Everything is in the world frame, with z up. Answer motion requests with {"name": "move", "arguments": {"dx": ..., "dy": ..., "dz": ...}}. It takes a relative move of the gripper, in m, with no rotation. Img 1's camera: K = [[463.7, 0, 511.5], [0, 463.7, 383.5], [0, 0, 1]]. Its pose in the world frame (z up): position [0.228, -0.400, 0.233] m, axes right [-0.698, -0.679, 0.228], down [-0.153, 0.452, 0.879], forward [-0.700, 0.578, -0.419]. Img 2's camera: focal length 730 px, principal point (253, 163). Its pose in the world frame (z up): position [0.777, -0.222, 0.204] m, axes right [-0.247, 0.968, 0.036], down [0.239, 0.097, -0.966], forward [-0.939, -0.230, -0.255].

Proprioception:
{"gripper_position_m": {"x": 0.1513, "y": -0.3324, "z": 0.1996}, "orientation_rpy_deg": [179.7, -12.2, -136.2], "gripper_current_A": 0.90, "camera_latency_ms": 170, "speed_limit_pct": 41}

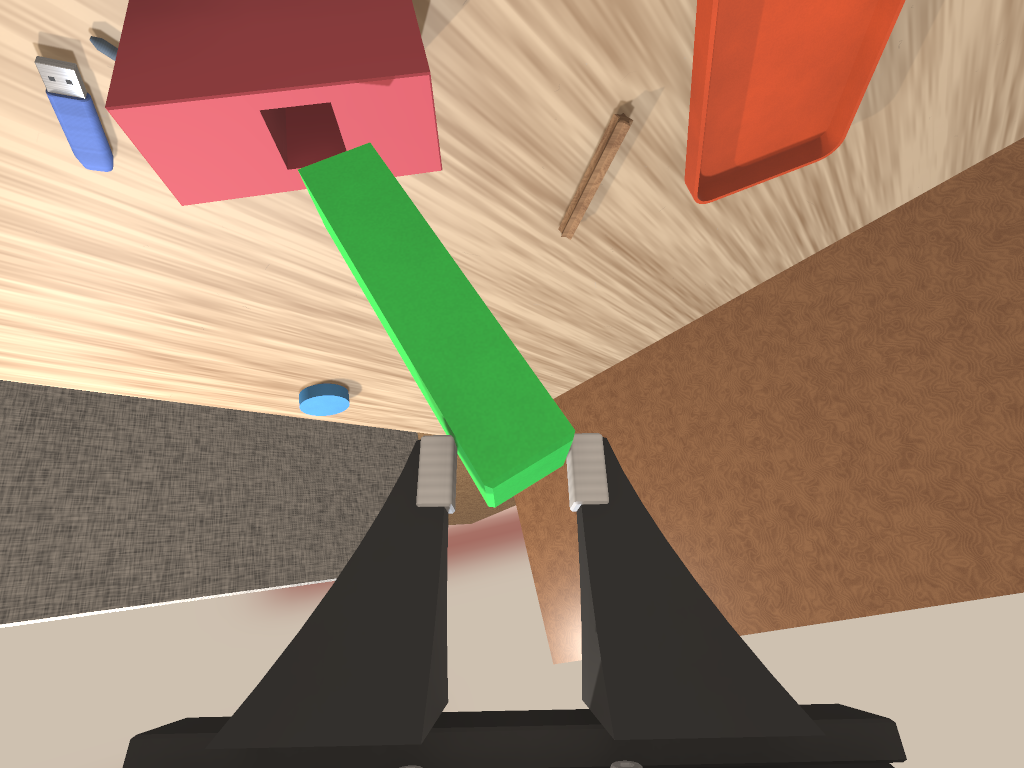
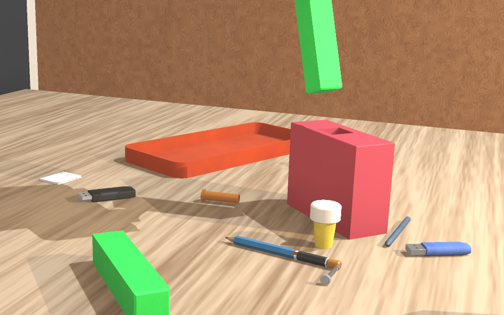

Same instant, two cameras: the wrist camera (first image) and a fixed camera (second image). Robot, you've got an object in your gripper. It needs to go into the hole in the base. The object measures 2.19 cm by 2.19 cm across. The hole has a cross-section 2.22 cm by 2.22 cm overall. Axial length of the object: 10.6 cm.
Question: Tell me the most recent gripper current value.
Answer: 0.90 A
